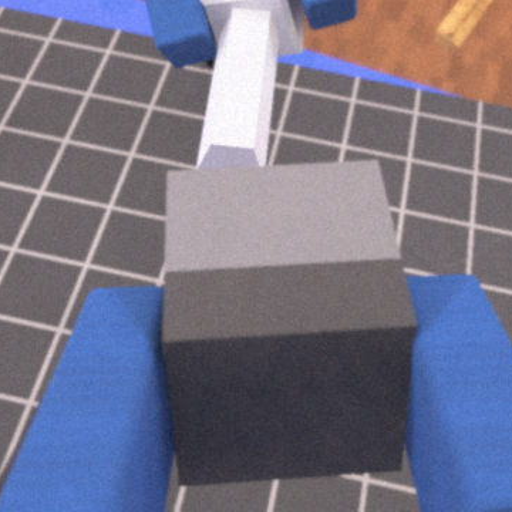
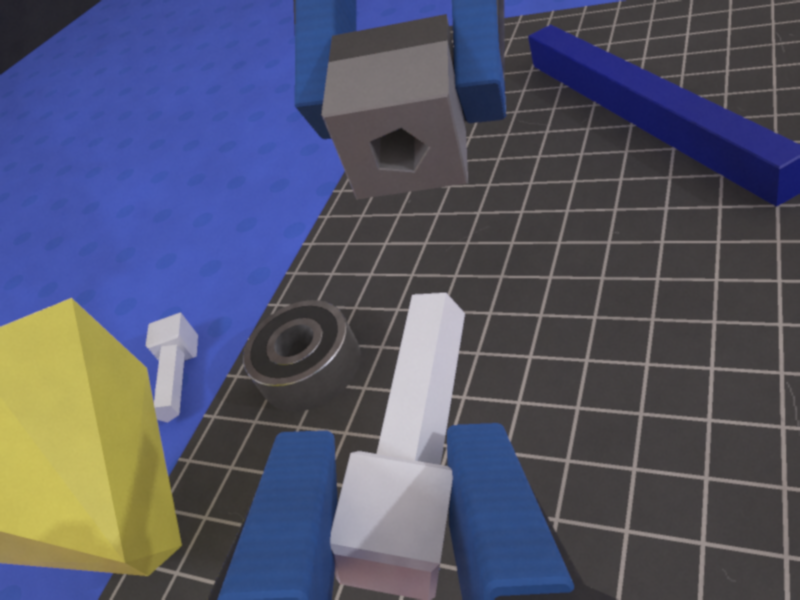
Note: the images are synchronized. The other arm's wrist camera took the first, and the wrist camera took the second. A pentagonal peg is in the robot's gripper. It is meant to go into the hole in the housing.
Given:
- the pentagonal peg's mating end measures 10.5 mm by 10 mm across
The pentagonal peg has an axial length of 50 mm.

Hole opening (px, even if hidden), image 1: [273, 237]
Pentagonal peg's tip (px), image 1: [230, 166]
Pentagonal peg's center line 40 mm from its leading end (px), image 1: [253, 10]
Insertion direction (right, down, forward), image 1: [0.07, 0.58, -0.81]
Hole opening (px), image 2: [398, 152]
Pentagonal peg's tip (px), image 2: [435, 309]
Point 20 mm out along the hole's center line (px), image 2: [395, 228]
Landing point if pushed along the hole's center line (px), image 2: [434, 194]
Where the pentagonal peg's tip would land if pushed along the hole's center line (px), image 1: [238, 313]

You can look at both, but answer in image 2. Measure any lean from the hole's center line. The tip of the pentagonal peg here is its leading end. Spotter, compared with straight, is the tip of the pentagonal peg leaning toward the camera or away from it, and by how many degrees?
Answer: Away from the camera, 4°

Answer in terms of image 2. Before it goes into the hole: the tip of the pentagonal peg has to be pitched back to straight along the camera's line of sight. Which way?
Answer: Toward the lens

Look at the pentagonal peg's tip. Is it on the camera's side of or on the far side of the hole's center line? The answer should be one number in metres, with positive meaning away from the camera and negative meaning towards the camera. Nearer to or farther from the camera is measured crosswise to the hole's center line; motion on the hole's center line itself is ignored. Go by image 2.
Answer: +0.0118

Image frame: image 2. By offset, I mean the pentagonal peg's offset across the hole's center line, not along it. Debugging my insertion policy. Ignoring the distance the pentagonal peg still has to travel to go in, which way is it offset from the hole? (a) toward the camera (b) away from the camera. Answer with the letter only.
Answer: b

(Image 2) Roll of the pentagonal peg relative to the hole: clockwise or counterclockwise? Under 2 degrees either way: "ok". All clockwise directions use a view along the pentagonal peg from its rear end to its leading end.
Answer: Clockwise

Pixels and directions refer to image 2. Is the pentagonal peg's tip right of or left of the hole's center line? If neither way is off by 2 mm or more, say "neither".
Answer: Right

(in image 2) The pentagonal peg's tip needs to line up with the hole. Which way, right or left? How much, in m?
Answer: Left, 0.0075 m

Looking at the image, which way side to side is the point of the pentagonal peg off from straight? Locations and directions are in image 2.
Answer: Right

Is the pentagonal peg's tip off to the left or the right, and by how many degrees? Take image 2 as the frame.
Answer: The right, 9°
